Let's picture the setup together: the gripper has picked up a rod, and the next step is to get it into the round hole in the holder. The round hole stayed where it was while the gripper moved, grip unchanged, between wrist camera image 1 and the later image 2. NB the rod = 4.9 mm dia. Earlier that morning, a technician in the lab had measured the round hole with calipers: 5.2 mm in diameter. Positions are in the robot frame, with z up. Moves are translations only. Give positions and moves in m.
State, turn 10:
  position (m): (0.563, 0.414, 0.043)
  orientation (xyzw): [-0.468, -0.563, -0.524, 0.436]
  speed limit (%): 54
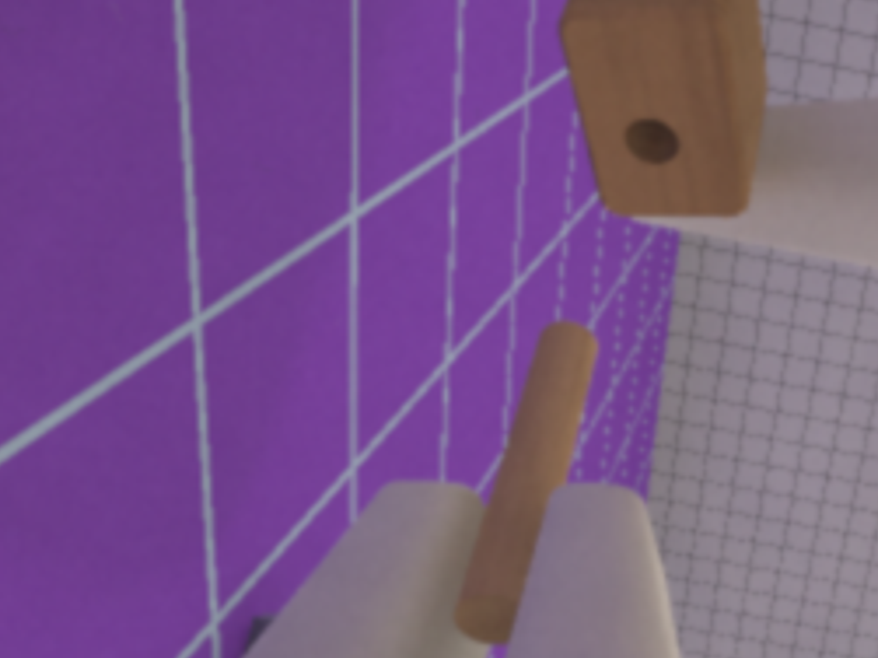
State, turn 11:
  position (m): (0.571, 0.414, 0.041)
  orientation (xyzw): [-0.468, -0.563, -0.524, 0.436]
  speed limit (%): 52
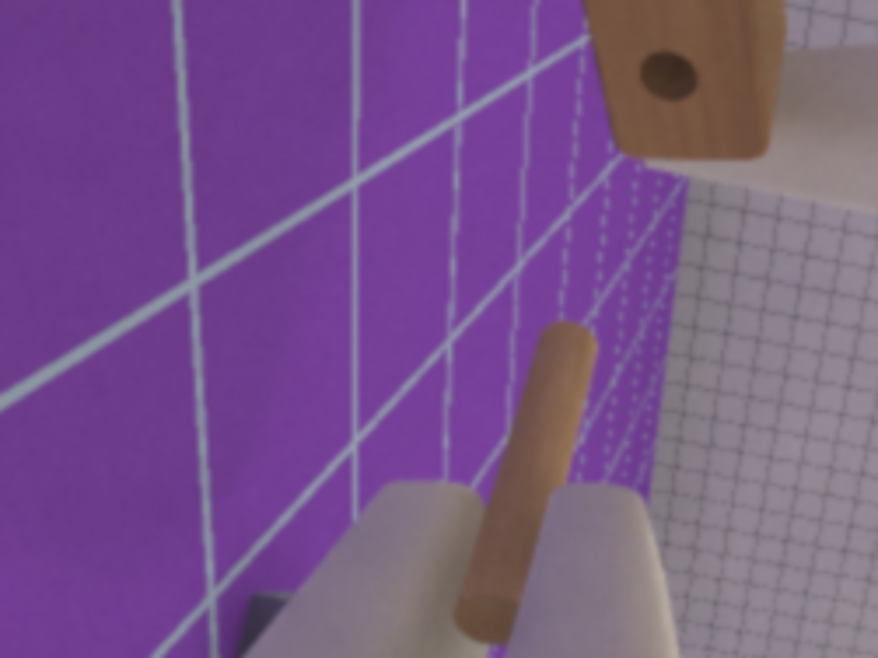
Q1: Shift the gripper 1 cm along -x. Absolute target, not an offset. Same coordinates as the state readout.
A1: (0.561, 0.414, 0.041)
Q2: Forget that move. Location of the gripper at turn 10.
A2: (0.563, 0.414, 0.043)
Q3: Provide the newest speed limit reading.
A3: 52%
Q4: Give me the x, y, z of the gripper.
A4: (0.571, 0.414, 0.041)
